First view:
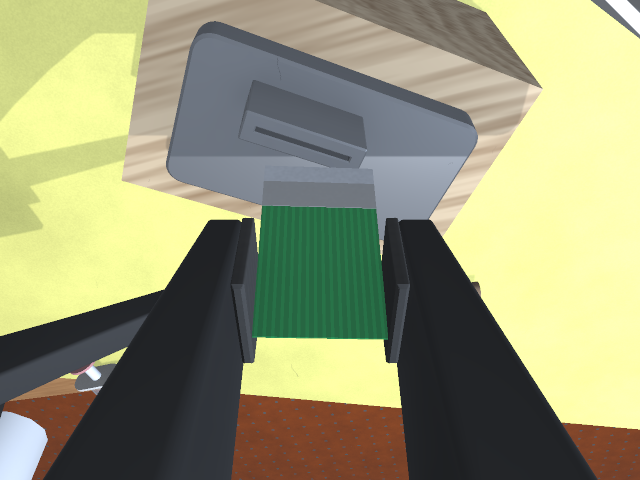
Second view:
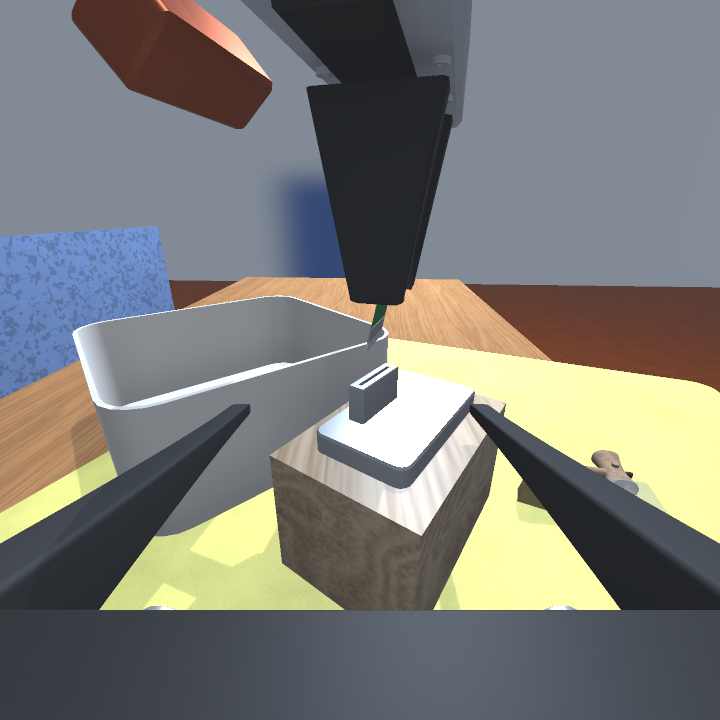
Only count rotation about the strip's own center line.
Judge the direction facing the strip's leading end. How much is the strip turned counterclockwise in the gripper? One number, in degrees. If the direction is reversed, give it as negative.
3.0
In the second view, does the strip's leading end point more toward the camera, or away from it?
away
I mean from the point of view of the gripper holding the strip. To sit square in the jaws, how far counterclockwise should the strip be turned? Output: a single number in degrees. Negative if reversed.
3.0
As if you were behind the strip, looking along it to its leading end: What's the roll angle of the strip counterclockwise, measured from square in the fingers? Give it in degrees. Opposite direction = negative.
-3.0
